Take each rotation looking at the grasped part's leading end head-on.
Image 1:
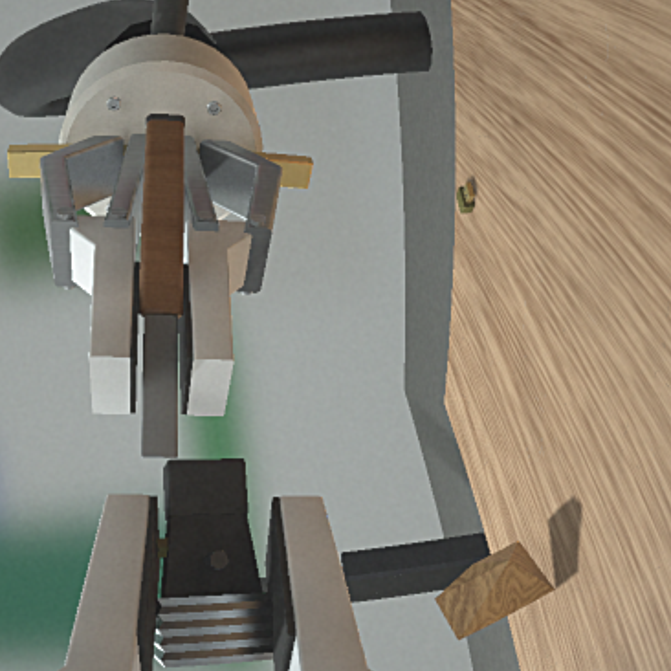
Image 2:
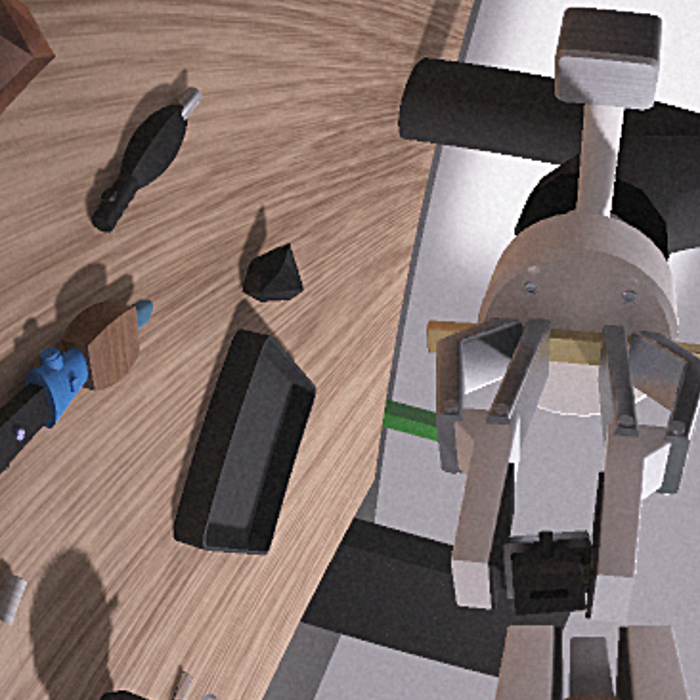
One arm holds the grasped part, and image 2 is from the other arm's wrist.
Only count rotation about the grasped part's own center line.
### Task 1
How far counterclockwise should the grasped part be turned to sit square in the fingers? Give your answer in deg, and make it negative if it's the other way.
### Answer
-10

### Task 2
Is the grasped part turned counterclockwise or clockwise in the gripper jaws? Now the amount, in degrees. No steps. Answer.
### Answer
10 deg counterclockwise
